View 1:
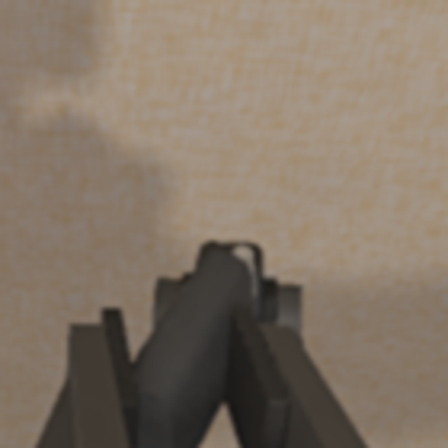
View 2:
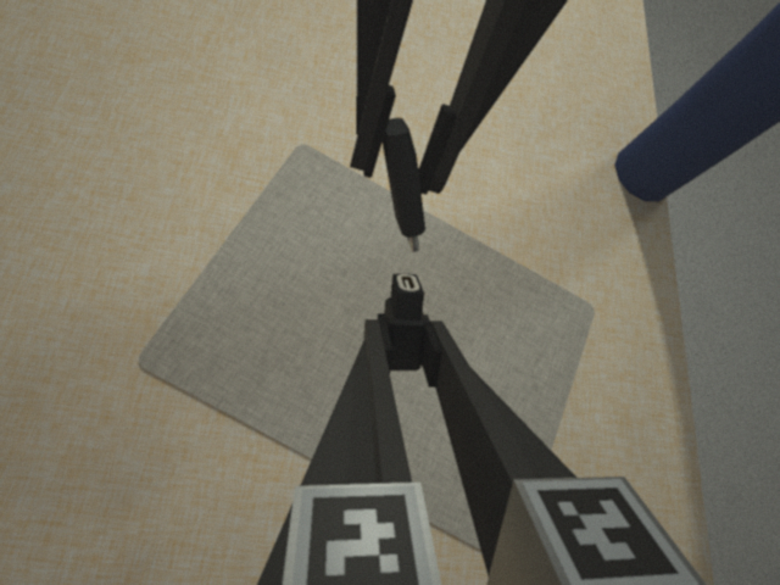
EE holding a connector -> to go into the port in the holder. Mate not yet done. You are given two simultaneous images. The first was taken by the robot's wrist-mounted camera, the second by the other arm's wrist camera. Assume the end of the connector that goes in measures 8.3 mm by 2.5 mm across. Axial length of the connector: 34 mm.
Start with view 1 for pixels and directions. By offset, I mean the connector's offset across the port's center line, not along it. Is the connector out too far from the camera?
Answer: No
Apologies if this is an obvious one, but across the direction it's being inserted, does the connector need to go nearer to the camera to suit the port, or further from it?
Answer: further
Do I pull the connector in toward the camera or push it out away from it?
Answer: Push it out away from the camera, 11.4 mm.
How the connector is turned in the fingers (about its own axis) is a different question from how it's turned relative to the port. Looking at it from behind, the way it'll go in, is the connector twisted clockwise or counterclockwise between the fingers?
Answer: counterclockwise
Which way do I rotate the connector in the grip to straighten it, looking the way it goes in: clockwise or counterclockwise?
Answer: clockwise
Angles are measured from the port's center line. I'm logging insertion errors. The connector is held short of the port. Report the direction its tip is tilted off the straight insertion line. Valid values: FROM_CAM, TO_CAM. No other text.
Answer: TO_CAM
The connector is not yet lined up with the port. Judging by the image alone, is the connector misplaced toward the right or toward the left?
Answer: Toward the right
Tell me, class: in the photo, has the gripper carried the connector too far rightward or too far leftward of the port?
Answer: It has carried it too far rightward.
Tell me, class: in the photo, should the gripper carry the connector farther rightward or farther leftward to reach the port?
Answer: It should carry it farther leftward.
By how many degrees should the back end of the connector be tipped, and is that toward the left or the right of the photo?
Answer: 14°, toward the right.
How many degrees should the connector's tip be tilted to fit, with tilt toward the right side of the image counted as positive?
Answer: -14°
